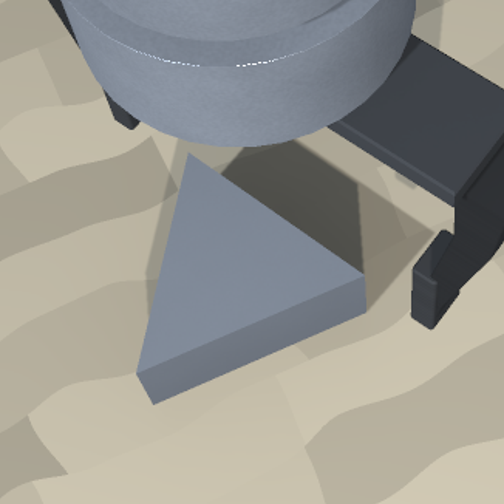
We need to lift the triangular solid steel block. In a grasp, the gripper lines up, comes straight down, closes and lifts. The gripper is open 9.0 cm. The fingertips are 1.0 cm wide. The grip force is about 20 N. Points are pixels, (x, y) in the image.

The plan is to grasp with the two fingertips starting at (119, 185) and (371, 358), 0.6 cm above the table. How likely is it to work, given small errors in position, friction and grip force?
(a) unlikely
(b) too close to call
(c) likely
b
